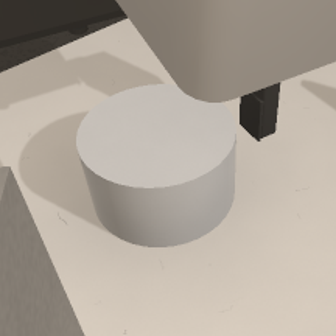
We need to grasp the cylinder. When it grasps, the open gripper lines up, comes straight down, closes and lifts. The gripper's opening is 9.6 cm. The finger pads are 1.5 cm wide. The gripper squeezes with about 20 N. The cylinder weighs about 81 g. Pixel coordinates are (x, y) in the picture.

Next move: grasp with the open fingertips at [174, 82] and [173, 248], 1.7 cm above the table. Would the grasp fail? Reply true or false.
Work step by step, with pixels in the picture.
Way in: clear.
The fingers overlap it by 1.6 cm from their tips.
Width at the pads: 5.8 cm
Once gripped, the pads press on it head-on.
Weight: about 81 g
Center of mass: [161, 161], 0.5 cm horizontally from the middle of where it's gripped
The pads can hold that.
Answer: false
